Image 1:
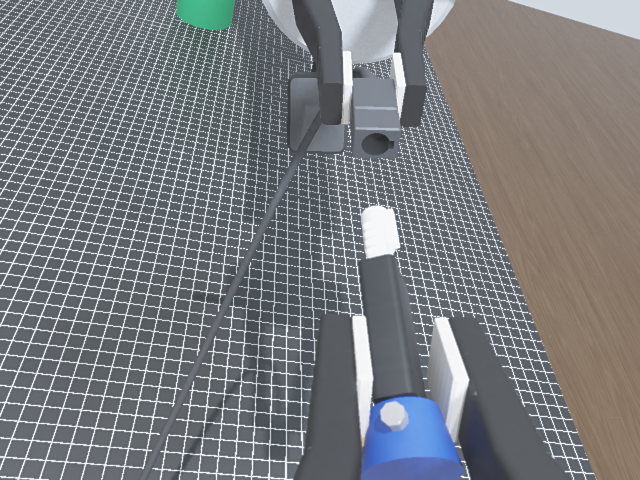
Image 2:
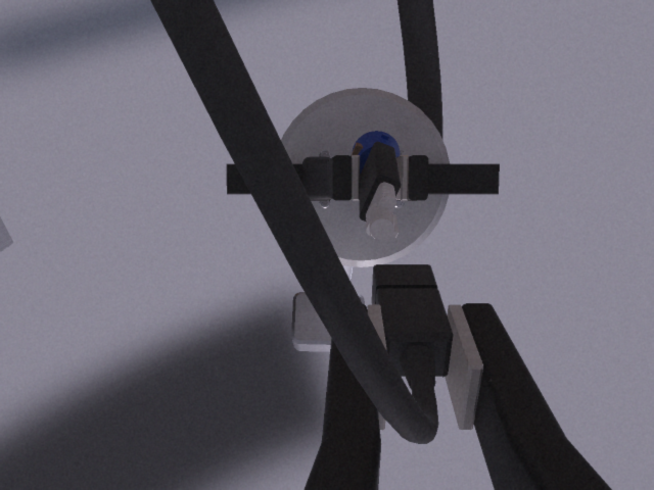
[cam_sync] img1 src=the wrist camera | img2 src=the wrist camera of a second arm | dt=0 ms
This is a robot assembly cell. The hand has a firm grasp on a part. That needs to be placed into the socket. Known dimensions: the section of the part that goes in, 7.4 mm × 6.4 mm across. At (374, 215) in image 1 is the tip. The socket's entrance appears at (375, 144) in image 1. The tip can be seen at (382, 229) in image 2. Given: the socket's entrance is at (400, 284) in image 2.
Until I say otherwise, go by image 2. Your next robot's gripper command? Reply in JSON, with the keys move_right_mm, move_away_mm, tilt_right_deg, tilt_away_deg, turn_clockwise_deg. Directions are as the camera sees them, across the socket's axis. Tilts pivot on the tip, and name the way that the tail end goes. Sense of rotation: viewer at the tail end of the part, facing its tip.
{"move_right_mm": 1.6, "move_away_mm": 0.2, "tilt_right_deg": -3, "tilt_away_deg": 0, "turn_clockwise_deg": 21}
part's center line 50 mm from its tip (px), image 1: (406, 435)
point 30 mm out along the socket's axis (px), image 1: (383, 230)
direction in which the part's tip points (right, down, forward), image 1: [-0.04, -0.75, 0.66]
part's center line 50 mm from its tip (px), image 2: (376, 160)
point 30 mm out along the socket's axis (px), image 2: (387, 221)
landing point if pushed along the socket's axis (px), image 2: (392, 284)
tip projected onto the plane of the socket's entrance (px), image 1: (369, 143)
